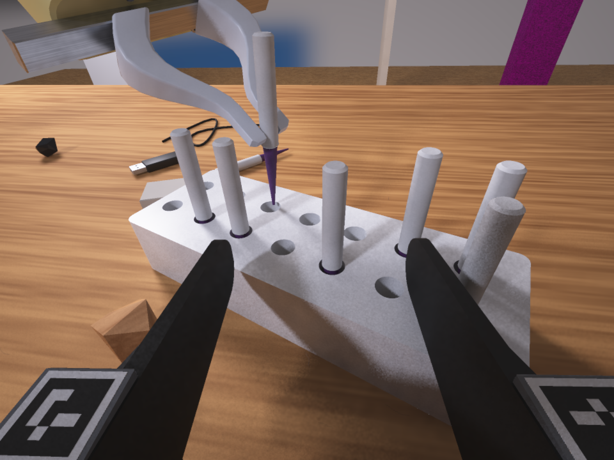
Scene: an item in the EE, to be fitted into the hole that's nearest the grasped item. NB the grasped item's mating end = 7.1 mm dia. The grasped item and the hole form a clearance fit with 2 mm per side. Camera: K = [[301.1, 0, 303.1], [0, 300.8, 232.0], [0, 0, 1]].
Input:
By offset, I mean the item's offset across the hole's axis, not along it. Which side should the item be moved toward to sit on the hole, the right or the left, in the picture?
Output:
left
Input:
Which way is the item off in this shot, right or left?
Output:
It's off to the right.
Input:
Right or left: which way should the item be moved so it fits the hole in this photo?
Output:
left
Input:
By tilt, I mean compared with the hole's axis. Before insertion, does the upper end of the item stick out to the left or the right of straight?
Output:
right
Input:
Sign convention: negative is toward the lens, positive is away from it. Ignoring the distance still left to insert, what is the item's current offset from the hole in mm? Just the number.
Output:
1.6
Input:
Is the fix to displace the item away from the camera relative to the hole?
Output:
No
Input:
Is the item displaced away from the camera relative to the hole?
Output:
Yes
